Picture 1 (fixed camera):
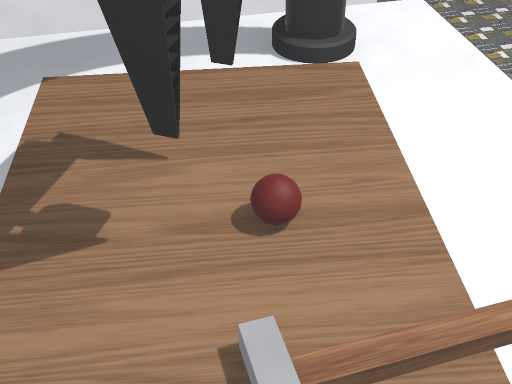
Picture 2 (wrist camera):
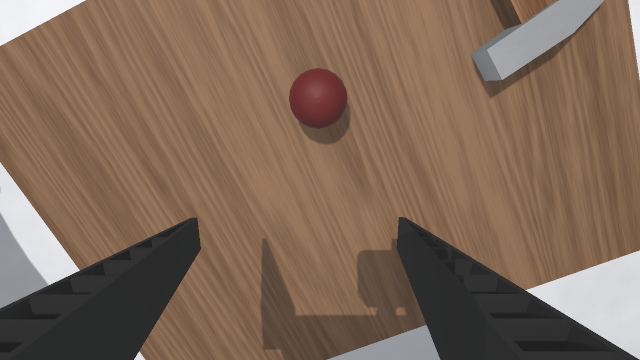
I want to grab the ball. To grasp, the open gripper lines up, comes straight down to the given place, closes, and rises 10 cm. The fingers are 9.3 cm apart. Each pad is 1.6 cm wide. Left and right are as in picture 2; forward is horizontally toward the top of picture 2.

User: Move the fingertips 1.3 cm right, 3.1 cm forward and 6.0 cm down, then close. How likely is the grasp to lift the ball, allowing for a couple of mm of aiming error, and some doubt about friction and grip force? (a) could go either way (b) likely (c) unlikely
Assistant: c

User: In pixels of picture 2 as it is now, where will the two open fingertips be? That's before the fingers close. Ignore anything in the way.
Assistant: (250, 145) and (399, 145)

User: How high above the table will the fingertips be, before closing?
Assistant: 2.6 cm

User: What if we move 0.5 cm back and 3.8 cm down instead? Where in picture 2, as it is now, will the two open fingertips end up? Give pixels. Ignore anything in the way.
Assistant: (224, 213) and (381, 213)

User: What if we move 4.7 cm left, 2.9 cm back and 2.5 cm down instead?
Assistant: (138, 259) and (301, 259)

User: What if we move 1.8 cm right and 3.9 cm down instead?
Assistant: (253, 204) and (411, 203)

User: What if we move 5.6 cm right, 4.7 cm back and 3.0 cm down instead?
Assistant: (319, 282) and (473, 282)

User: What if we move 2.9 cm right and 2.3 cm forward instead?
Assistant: (259, 187) and (466, 187)

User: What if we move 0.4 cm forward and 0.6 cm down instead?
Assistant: (202, 221) and (395, 221)
